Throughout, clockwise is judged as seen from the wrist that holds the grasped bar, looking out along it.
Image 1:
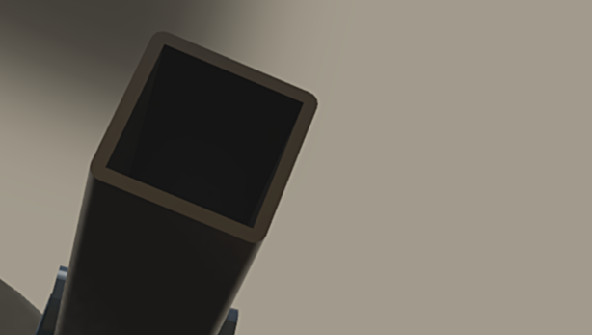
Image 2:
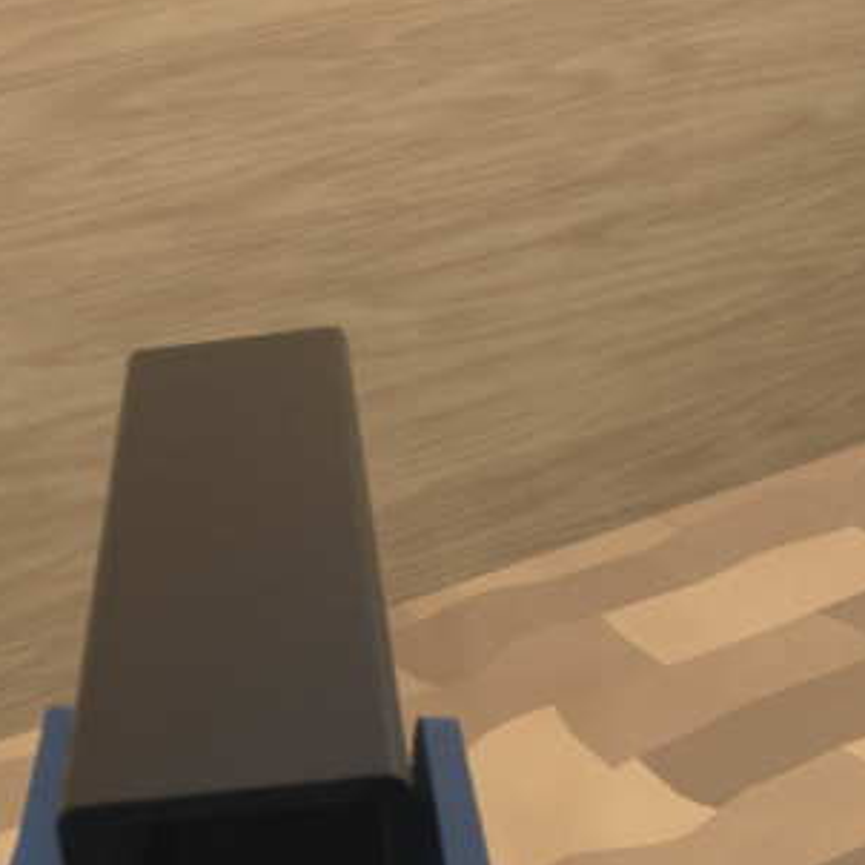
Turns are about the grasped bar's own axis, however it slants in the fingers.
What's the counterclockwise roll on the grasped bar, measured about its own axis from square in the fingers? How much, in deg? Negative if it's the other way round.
9
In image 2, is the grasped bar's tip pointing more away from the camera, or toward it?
Away
